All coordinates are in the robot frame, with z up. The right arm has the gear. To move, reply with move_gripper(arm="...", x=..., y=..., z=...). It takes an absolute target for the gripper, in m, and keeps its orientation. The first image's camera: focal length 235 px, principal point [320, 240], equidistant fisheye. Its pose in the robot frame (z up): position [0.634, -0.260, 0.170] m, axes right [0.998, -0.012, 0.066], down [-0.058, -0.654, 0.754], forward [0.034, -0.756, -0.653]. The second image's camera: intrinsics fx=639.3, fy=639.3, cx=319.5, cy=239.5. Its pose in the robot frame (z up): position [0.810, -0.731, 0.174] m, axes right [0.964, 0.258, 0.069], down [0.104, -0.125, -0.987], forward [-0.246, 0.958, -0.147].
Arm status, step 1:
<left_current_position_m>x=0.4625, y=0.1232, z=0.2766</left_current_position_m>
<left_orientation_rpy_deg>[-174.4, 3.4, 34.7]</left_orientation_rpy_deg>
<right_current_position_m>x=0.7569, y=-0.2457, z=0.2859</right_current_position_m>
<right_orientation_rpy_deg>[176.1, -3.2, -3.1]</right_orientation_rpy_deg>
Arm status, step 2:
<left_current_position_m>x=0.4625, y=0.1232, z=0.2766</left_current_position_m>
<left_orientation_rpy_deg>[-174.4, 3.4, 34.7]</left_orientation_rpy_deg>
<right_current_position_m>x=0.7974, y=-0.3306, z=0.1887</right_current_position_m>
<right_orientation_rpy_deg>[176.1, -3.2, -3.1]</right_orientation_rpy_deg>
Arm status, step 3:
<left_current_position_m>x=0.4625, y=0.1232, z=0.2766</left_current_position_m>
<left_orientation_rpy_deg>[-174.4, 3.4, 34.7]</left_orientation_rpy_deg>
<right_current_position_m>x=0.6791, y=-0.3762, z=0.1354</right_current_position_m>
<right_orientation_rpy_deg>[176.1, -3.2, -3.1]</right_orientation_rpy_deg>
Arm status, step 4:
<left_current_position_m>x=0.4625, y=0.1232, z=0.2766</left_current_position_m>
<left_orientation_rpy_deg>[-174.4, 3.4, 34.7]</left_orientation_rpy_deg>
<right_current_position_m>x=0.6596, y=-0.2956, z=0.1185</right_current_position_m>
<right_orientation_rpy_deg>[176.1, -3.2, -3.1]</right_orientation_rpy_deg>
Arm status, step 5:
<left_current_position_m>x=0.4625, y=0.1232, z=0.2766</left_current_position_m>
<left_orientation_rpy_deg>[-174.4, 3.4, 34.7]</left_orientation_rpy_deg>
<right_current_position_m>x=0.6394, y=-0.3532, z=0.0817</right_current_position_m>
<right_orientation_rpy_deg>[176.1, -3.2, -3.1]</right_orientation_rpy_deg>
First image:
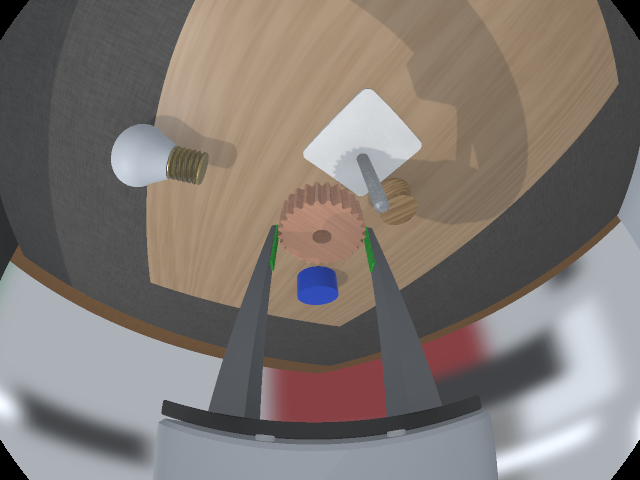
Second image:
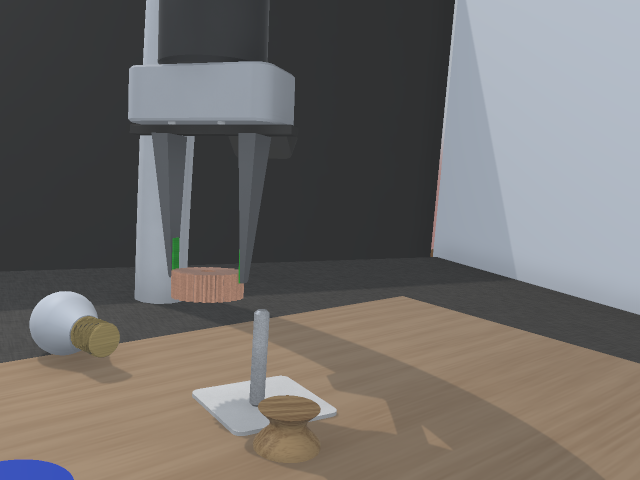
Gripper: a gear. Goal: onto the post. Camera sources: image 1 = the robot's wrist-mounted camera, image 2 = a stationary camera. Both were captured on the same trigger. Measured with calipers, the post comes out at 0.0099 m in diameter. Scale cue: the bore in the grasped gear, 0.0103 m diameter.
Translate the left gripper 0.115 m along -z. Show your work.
Now at x=0.4625, y=0.1232, z=0.2766
Move by x=0.0000, y=0.0000, z=-0.1150
x: 0.4625 + 0.0000 = 0.4625
y: 0.1232 + 0.0000 = 0.1232
z: 0.2766 - 0.1150 = 0.1616
Final answer: move_gripper(arm="left", x=0.4625, y=0.1232, z=0.1616)
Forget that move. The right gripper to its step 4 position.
move_gripper(arm="right", x=0.6596, y=-0.2956, z=0.1185)
